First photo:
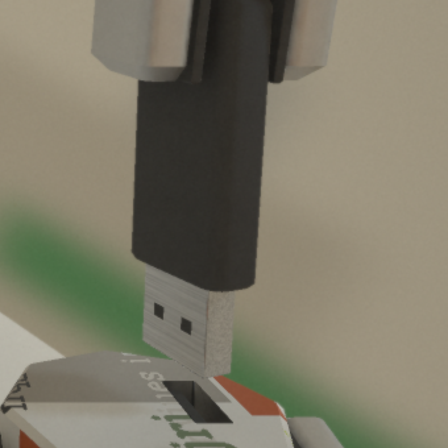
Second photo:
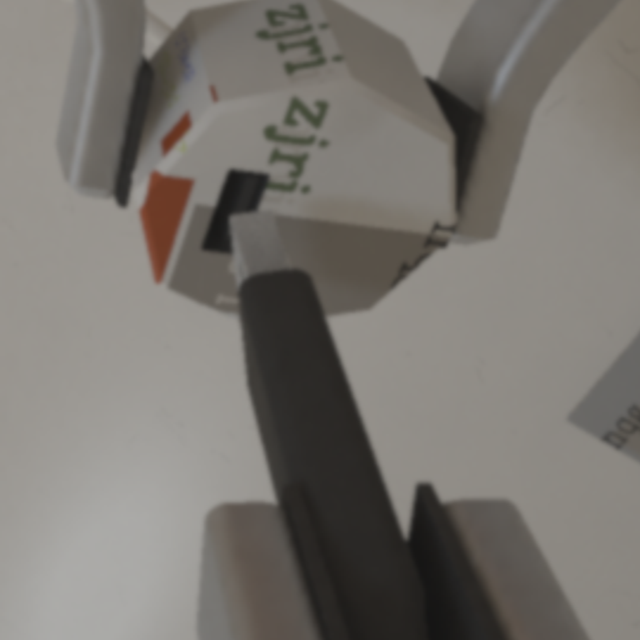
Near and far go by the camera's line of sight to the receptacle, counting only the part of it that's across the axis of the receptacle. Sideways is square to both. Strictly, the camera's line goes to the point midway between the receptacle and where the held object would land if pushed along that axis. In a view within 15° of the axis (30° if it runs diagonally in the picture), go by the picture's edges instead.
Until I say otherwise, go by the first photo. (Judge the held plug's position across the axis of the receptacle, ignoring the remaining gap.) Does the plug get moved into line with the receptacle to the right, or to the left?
right

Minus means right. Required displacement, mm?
-1.5 mm

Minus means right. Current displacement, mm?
1.5 mm

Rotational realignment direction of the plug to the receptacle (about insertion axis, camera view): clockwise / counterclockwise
clockwise

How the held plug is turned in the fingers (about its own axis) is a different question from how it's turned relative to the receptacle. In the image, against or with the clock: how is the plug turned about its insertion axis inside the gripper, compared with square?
against the clock

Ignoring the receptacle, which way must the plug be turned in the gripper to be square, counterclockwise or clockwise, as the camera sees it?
It must be turned clockwise in the gripper.

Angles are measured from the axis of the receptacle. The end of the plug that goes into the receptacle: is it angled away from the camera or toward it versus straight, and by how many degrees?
Away from the camera, 3°

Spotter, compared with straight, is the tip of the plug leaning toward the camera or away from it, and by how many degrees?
Away from the camera, 3°
